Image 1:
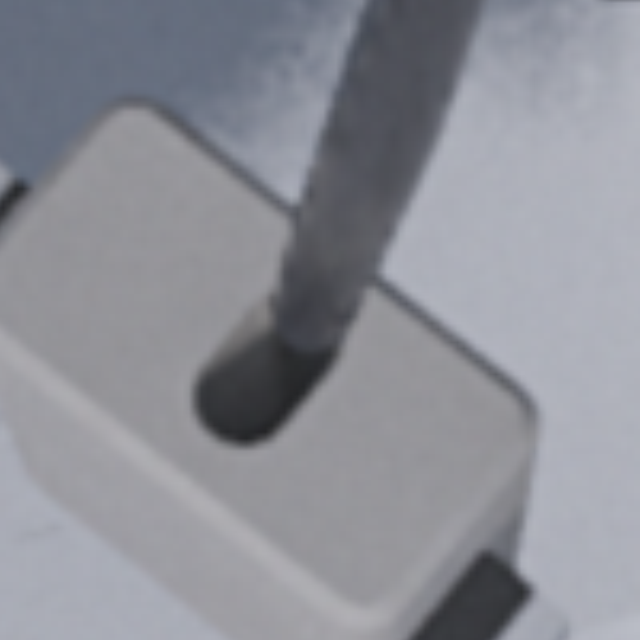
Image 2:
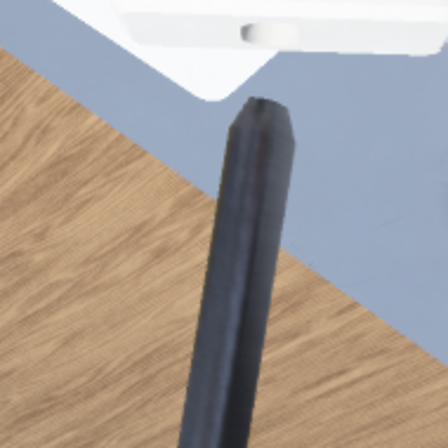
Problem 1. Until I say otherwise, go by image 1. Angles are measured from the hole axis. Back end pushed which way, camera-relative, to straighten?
Away from the camera.
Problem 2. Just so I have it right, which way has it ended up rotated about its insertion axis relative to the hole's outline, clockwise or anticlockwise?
Anticlockwise
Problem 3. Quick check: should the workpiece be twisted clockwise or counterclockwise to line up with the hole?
clockwise
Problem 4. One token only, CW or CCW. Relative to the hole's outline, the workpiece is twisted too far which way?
CCW
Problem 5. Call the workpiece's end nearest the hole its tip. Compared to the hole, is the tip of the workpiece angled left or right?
Left.
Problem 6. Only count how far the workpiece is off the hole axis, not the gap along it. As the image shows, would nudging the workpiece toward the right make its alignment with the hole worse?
Yes
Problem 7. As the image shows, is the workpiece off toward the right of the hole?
Yes
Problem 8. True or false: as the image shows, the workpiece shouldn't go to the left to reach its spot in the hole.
False
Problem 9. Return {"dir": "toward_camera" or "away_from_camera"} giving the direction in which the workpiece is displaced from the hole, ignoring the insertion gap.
{"dir": "away_from_camera"}
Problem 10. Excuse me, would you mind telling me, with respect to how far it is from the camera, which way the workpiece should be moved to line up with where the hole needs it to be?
Nearer the camera
